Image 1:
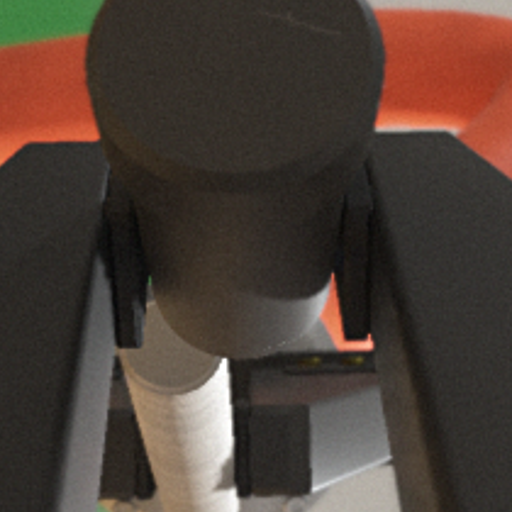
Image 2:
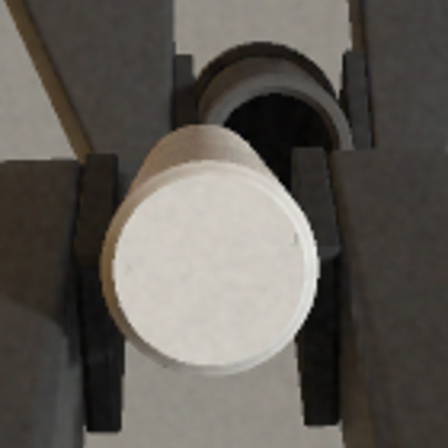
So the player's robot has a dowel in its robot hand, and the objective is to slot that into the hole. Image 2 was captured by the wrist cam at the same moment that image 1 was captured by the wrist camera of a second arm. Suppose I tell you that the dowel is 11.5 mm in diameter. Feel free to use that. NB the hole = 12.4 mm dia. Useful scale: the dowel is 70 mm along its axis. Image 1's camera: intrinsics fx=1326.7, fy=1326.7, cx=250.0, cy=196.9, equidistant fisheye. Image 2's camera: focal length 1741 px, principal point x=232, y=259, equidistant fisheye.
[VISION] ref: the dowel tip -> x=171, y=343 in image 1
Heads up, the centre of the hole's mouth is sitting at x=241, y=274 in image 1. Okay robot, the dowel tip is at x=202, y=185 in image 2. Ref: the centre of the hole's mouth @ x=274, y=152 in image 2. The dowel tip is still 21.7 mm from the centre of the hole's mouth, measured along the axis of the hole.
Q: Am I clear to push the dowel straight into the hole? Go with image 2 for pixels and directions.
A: Not yet. Tilt the dowel's back end 4° down in the image, pivoting on its tip. Shift the dowel 8 mm right and 1 mm up in the image. Then slide it straight in.
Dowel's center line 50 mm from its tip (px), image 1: x=194, y=471
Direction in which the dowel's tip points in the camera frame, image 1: [-0.01, -0.47, -0.88]
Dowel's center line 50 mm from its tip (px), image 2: x=206, y=235
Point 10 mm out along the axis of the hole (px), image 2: x=279, y=163
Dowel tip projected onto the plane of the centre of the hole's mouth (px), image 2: x=201, y=159
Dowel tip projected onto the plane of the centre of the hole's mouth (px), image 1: x=157, y=271

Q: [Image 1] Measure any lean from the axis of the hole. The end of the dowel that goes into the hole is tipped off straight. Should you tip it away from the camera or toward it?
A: toward

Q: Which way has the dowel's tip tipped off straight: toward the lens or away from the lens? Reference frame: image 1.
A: Away from the lens, by 4°.

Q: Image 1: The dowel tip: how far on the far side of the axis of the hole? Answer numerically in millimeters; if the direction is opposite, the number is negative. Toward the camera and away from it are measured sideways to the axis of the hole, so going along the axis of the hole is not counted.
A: 1

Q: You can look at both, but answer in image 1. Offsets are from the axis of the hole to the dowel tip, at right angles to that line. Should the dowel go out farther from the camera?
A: No
